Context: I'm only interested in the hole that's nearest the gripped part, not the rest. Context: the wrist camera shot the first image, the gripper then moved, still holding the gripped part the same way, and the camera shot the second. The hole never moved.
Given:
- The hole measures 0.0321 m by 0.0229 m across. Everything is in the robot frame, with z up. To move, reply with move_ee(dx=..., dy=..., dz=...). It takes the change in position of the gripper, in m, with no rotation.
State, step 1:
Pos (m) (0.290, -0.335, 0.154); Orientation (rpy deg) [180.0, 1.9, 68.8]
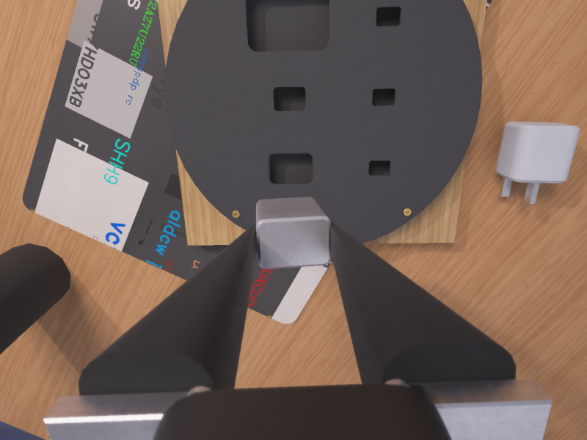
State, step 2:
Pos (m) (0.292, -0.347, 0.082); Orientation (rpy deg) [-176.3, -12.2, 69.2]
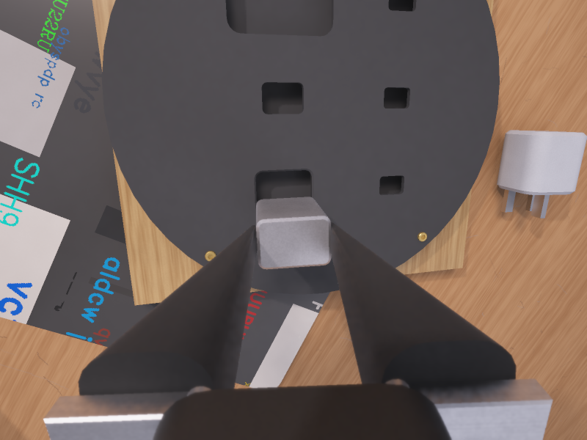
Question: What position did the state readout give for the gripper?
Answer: (0.292, -0.347, 0.082)
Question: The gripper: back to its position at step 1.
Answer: move_ee(dx=-0.002, dy=0.012, dz=0.072)
